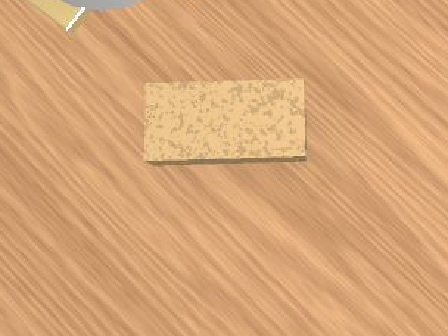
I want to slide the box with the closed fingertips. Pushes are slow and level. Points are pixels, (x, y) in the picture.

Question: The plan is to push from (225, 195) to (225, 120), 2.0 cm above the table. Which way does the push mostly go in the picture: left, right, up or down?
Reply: up

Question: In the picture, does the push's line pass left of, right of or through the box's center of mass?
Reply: Through it

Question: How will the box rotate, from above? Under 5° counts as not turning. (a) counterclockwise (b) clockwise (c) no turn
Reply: c
